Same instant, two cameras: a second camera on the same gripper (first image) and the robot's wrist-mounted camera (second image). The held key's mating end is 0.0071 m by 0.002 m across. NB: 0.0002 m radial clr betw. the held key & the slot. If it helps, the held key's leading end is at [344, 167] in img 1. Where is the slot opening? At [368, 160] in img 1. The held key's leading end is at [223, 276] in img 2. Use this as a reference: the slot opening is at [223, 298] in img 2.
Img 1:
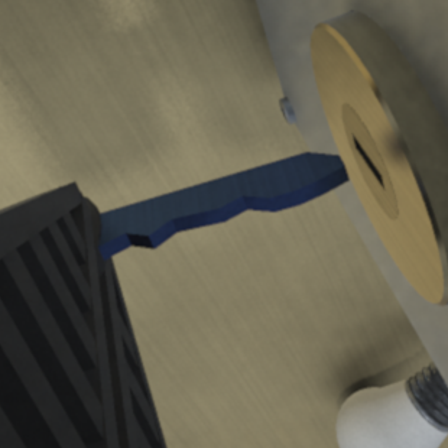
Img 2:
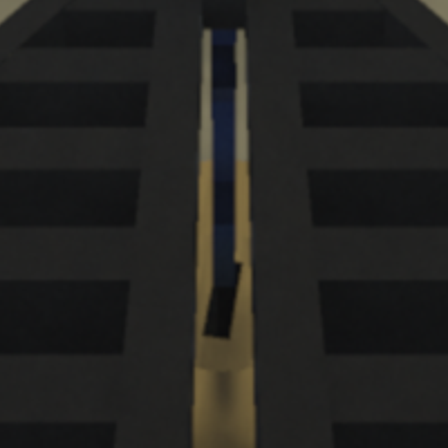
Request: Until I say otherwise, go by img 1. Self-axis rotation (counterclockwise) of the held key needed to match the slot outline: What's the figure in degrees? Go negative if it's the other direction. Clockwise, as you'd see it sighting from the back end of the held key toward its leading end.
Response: -9

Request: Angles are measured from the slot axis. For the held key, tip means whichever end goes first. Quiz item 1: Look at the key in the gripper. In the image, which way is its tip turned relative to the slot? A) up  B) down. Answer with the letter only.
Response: B

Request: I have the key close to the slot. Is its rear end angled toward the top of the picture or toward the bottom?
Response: Top

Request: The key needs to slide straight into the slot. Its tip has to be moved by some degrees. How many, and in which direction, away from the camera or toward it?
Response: 4 degrees, away from the camera.

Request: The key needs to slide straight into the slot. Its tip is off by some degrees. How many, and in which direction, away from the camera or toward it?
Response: 4 degrees, toward the camera.
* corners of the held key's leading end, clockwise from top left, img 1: [339, 155], [345, 165], [349, 180], [344, 169]
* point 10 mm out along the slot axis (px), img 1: [277, 191]
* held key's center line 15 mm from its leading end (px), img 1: [209, 206]
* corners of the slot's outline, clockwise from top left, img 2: [216, 258], [243, 262], [229, 340], [201, 336]
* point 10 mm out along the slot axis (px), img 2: [223, 213]
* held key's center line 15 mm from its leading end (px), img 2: [223, 132]
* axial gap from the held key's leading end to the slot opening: 0.0025 m
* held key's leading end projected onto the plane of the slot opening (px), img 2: [223, 296]
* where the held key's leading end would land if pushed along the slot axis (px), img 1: [367, 159]

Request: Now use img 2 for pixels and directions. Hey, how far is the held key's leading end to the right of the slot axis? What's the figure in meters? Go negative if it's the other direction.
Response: 0.0000
